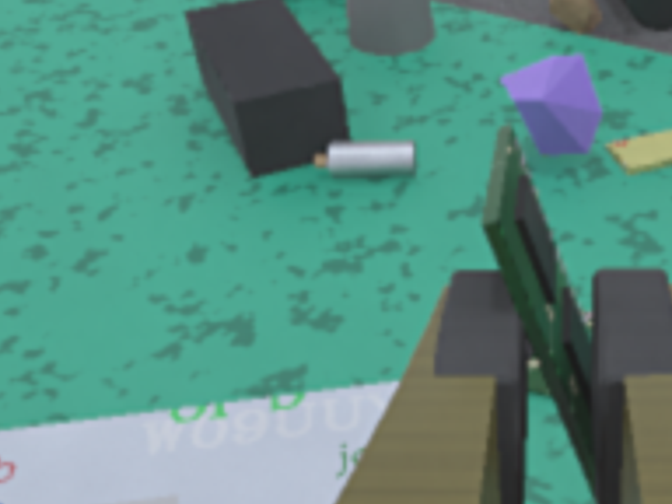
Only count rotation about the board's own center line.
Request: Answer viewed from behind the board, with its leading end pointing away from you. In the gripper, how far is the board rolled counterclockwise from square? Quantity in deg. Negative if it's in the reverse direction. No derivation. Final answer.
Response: 18.8
